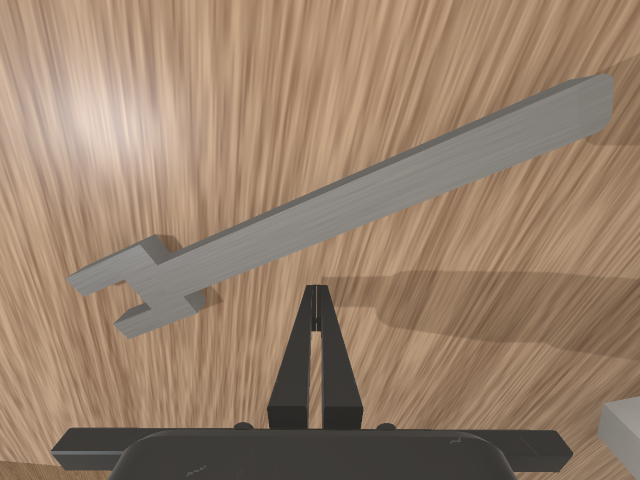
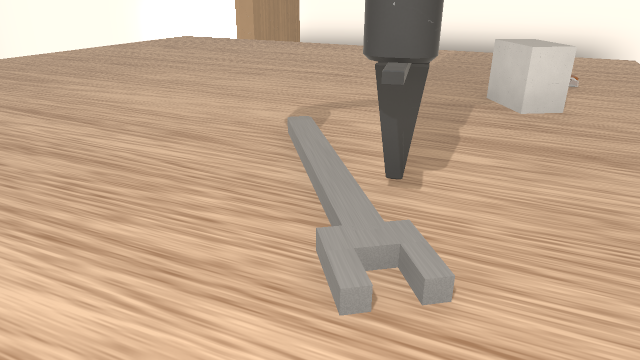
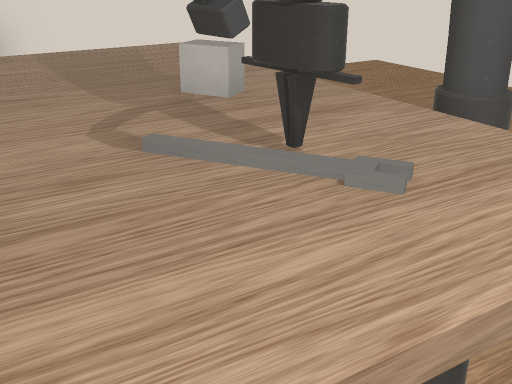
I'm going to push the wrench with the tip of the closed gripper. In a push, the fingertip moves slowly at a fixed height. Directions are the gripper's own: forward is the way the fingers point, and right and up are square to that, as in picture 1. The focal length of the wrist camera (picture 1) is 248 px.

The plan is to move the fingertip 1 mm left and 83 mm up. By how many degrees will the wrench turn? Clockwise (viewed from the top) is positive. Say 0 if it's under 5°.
-22

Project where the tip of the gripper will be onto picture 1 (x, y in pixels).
(316, 112)

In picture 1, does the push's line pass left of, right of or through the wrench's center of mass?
Right of it
